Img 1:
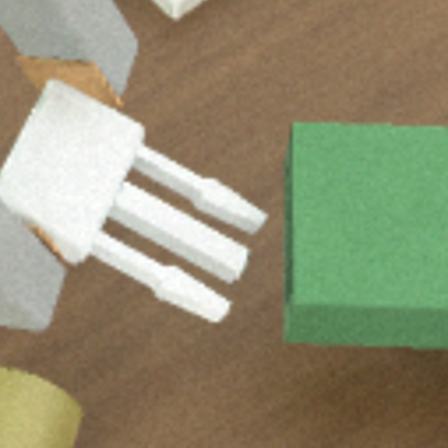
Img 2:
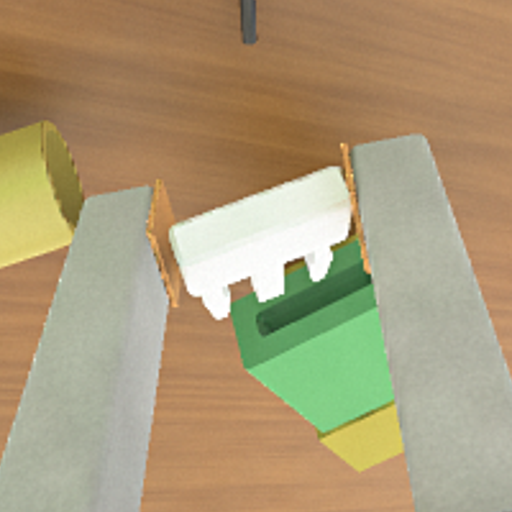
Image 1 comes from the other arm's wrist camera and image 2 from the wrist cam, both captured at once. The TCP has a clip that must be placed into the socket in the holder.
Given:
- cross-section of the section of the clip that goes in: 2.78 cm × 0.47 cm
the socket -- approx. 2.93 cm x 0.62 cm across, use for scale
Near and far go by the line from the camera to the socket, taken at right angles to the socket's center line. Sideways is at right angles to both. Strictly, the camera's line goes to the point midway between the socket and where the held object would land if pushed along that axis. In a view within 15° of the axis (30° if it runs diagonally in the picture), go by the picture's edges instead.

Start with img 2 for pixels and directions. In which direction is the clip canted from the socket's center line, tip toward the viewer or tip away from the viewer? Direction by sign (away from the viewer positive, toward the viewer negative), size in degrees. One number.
25
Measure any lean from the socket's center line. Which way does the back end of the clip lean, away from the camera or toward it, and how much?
Toward the camera, 25 degrees.
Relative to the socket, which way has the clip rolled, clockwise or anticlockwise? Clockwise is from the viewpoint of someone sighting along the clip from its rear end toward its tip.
Anticlockwise
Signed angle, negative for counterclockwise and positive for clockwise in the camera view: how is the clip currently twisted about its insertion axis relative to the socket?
-3°
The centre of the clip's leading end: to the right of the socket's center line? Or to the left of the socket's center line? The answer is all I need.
Left
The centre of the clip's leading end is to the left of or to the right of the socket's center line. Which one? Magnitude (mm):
6 mm left
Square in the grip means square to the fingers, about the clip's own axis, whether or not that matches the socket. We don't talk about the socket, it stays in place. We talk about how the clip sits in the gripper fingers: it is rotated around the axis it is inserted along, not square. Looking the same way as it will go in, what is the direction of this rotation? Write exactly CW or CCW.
CCW
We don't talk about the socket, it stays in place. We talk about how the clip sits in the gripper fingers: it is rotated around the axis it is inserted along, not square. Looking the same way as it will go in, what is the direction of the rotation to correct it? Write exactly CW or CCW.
CW
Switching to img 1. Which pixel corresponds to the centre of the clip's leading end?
(242,268)
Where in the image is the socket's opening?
(288,232)
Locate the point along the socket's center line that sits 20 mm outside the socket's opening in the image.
(184,228)
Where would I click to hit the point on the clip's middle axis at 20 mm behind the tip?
(150,217)
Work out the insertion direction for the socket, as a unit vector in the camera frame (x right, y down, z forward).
[1.00, 0.04, 0.00]
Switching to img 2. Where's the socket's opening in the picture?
(315,297)
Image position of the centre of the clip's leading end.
(267,288)
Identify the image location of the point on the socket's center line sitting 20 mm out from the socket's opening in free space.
(276,256)
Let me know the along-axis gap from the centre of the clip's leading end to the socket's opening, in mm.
9
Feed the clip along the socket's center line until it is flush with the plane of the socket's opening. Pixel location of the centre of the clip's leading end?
(284,305)
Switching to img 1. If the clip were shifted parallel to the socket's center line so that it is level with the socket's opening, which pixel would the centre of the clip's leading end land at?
(287,269)
